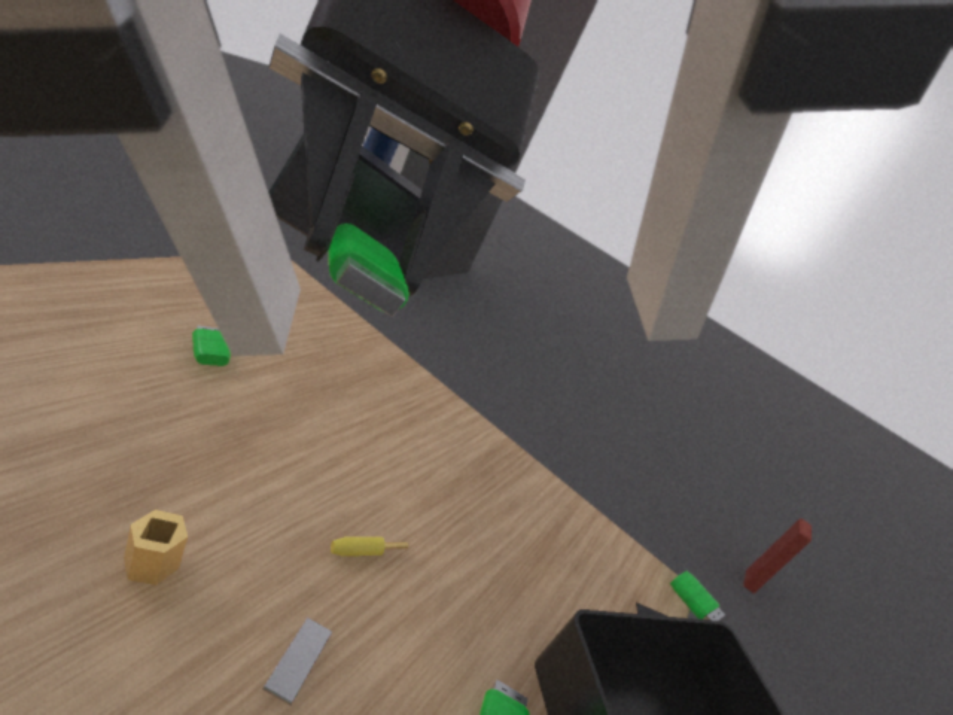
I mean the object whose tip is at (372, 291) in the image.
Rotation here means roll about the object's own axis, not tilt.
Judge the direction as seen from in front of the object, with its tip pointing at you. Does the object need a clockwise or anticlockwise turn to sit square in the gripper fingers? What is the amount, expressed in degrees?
10 deg anticlockwise
